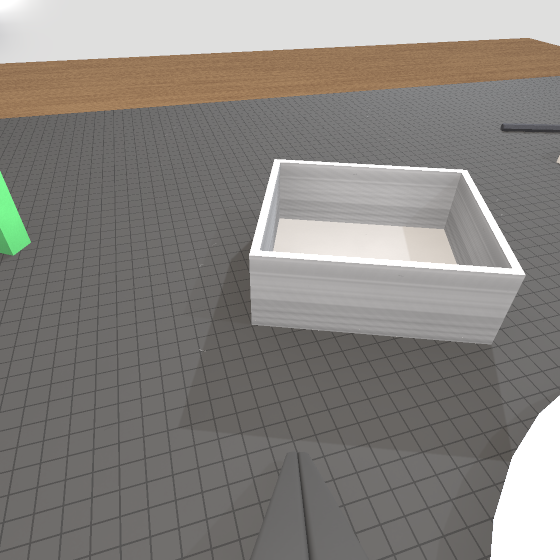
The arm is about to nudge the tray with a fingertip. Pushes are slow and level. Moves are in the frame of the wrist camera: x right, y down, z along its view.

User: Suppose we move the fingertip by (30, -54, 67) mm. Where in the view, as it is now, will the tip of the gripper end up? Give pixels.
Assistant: (350, 296)

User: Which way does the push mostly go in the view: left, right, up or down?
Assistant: up

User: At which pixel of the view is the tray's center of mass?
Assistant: (367, 248)

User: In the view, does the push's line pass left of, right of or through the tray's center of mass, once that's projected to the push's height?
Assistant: Through it

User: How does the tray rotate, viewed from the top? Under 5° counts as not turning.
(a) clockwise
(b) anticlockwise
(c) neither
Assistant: c
